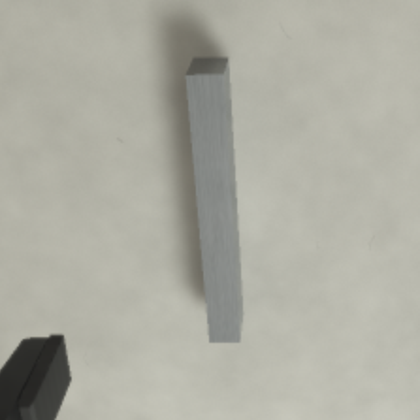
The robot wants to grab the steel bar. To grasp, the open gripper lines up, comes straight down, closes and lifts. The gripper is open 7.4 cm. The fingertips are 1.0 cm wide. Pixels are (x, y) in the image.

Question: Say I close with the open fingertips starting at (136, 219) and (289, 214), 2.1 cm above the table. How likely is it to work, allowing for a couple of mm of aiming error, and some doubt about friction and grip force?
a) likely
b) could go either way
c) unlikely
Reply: b
